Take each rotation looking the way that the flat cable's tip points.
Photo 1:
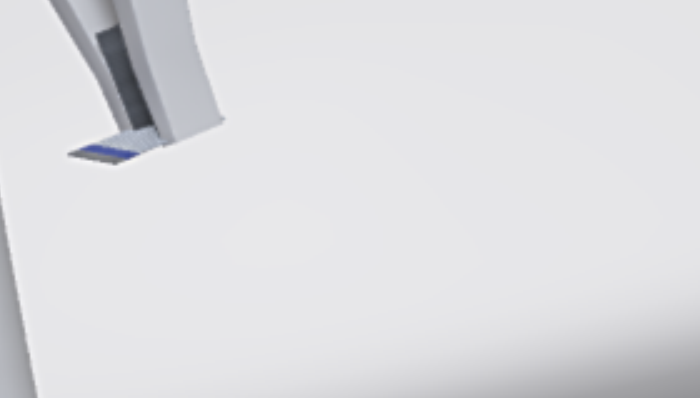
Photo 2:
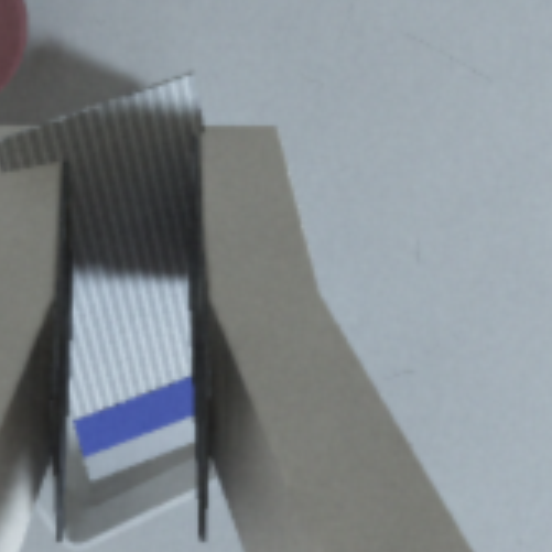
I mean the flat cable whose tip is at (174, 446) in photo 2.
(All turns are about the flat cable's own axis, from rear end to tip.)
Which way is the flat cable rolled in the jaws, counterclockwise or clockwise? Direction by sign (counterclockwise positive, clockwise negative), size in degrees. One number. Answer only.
19
